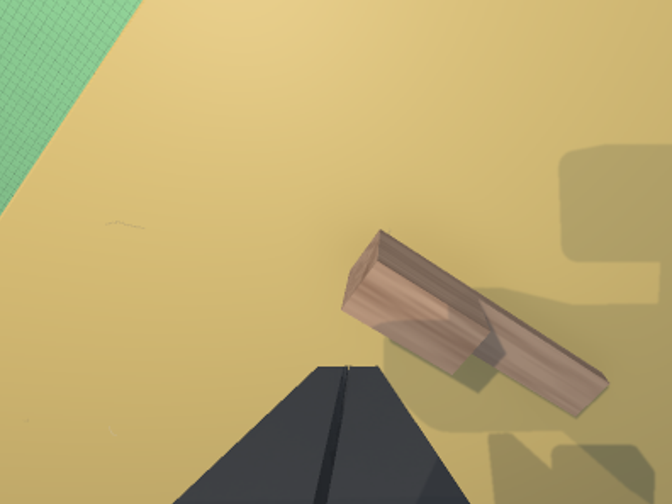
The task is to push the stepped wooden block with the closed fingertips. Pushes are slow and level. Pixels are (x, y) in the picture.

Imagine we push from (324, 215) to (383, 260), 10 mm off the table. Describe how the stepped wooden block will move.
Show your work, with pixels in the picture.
In the picture, it goes mostly right.
The center of mass is at (448, 316). Projected to the push's height, it's at (447, 310).
The push's line passes through the center of mass.
Pushing right, through the center of mass, slides it with almost no turn.
Answer: It slides along with almost no turn.
